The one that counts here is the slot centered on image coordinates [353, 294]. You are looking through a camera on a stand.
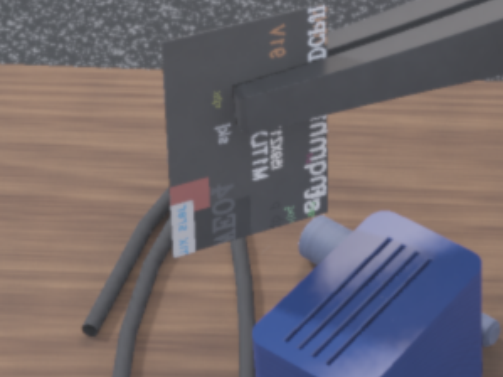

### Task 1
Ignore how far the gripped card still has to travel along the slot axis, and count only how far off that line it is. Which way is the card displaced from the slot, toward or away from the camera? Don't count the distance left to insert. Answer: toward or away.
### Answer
away
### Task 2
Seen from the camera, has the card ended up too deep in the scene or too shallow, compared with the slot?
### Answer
Too deep
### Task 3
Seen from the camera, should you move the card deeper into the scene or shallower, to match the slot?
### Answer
Shallower
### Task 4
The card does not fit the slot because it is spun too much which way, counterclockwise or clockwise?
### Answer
clockwise
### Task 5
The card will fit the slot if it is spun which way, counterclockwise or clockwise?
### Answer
counterclockwise
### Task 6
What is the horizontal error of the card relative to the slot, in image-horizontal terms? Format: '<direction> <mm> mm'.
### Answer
left 32 mm
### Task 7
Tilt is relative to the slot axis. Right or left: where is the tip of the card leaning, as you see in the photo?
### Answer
left
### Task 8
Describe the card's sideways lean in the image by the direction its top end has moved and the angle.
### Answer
Right, 3°
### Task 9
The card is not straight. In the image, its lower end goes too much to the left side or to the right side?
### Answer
left
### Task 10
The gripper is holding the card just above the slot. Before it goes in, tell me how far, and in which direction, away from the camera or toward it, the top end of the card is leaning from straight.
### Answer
3 degrees, away from the camera
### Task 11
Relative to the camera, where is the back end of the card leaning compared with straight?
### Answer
Away from the camera
